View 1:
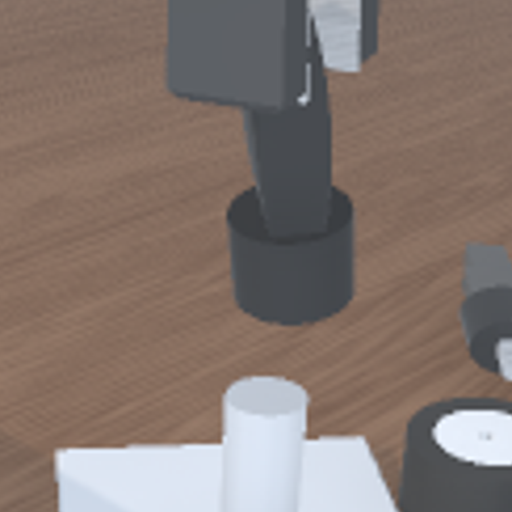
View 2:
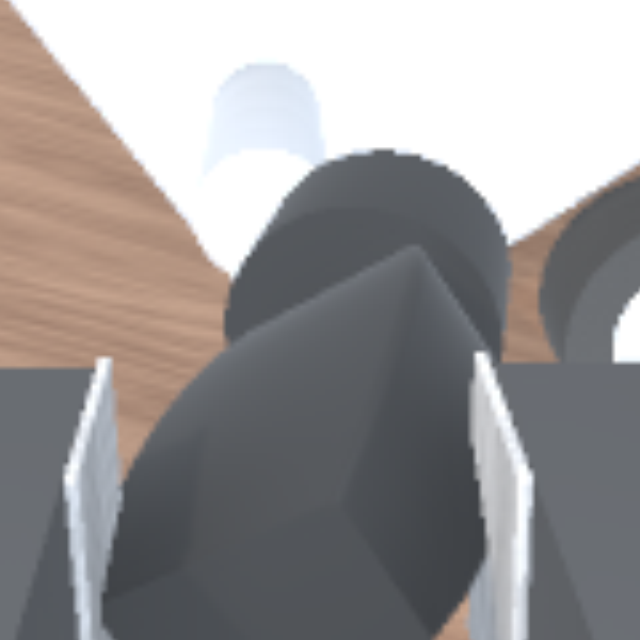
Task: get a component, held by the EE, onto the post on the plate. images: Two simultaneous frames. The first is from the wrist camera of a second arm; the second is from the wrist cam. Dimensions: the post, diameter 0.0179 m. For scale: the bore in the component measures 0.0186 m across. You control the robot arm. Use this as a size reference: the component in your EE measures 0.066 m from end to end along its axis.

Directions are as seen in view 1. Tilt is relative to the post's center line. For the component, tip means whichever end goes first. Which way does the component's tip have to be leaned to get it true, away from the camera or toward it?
Toward
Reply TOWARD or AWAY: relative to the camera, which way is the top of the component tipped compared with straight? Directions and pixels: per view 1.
TOWARD
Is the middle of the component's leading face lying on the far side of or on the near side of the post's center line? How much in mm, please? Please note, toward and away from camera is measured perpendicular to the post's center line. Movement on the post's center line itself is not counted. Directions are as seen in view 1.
far side, 12.8 mm
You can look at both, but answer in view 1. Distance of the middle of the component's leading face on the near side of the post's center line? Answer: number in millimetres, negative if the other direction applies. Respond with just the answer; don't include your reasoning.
-12.8
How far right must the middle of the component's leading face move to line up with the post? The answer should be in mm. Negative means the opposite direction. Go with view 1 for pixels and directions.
-4.7
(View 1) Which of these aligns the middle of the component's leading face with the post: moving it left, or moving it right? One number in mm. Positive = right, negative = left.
-4.7
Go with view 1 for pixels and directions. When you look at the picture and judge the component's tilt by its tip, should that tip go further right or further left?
The tip should go further left.
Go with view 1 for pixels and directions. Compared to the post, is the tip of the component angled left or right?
Right.
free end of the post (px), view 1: [266, 395]
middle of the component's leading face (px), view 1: [294, 290]
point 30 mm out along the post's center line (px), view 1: [273, 266]
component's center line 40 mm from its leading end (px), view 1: [285, 124]
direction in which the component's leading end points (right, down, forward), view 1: [0.15, 0.85, 0.51]
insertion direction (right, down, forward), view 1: [0.03, 0.93, 0.36]
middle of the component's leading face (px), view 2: [384, 265]
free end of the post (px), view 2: [263, 216]
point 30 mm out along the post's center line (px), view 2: [261, 310]
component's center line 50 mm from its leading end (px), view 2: [301, 498]
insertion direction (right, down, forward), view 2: [0.12, -0.33, 0.94]
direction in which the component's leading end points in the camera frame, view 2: [0.32, -0.32, 0.89]
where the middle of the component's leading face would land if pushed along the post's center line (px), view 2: [372, 208]
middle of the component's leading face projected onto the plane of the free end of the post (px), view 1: [289, 370]
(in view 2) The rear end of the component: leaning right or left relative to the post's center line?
left
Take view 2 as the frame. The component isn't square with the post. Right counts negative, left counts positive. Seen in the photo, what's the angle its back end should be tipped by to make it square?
-11.7°
